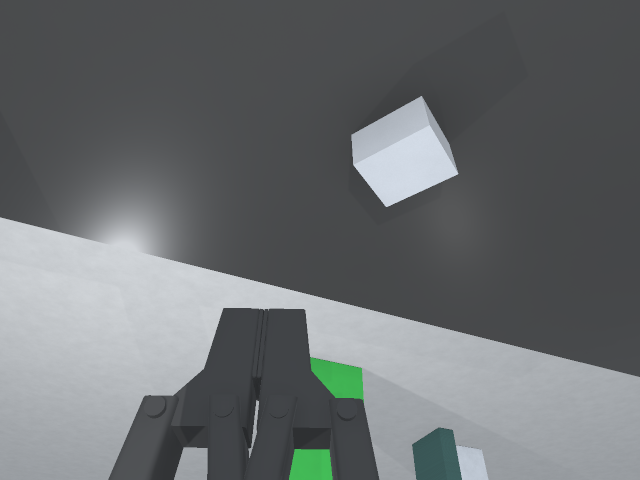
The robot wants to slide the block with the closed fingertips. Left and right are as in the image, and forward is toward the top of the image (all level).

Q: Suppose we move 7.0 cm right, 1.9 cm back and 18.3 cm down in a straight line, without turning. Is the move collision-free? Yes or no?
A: Yes
